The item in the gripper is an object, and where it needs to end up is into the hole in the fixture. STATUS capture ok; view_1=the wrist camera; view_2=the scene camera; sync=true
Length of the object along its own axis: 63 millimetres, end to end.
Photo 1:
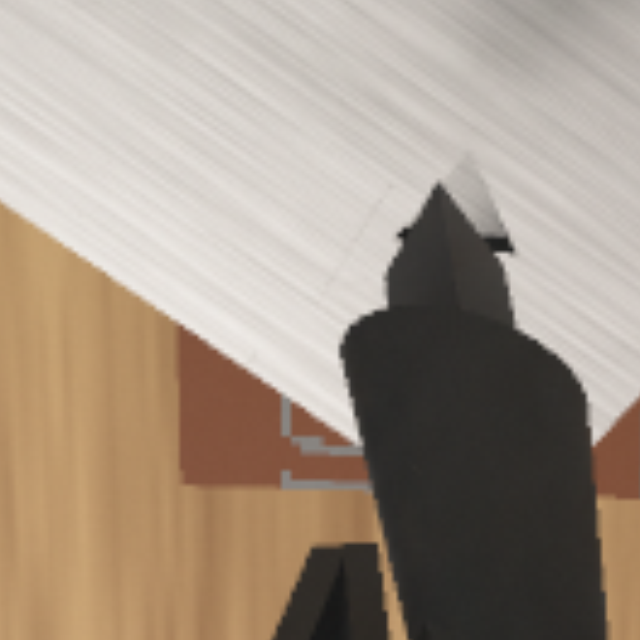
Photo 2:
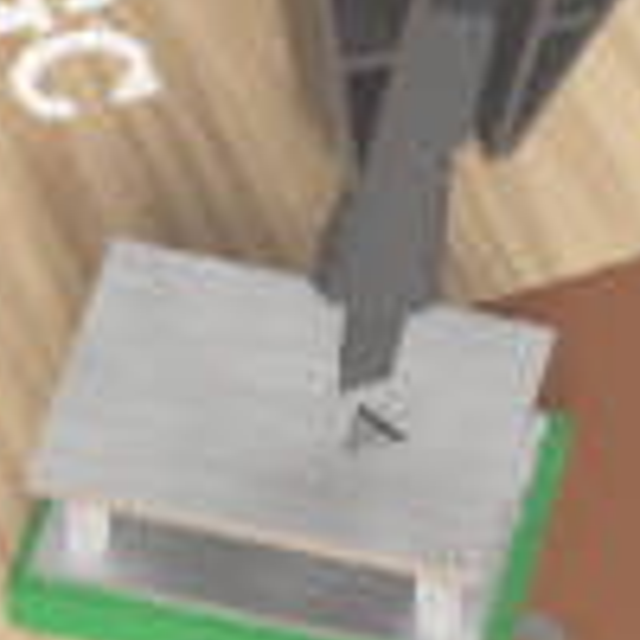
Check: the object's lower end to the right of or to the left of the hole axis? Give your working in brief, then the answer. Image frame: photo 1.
Tip at [441, 237], hole at [460, 214]
Gap along the axis ≈ 8.0 mm
Pushed straight in, it lands at [443, 180]
Its miss has a component of 17.7 px left
Scale that way ≈ 16.43 px/mm
Offset = 17.7 / 16.43 = 1.1 mm
So: left
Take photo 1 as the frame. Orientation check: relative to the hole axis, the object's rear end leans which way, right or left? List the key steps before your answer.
Tip at [441, 237]
30 mm back along its center line: [491, 541]
If it were straight, that would be at [433, 504]
The difference has a component of 58.3 px right
At about 20.45 px/mm, that's 58.3 / 20.45 = 2.9 mm
Its rear end leans asin(2.9 / 30) = 6° that way, so its tip points left
So: right
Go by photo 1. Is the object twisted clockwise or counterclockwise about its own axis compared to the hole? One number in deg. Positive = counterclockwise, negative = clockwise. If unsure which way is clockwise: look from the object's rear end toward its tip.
11
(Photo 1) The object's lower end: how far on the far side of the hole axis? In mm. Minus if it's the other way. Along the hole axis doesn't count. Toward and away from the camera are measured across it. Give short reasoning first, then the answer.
Photo 1: tip at [441, 237], hole at [460, 214]
Photo 2: tip at [356, 374], hole at [371, 431]
Let g be the gap along the axis, d the offset away from photo 1's camera, and s the offset to the right in photo 1
s ≈ -1.1 mm
In photo 1 it looks 1.4 mm out along the axis: 0.43 g + 0.9 d + 0.01 s = 1.4
In photo 2 it looks 6.3 mm out along the axis: 0.63 g - 0.71 d + 0.31 s = 6.3
Solving: g = 8.0 mm, d = -2.3 mm
So: -2.3
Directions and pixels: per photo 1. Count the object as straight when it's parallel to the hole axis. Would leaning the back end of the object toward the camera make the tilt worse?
No
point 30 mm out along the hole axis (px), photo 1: [456, 462]
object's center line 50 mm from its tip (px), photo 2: [421, 77]
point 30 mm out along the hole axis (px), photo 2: [377, 255]
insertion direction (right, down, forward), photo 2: [-0.04, 0.57, 0.82]
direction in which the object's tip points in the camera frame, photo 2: [-0.16, 0.54, 0.82]
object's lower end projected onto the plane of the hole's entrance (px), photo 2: [354, 420]
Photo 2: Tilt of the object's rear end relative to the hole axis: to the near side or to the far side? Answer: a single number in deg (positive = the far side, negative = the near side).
-1
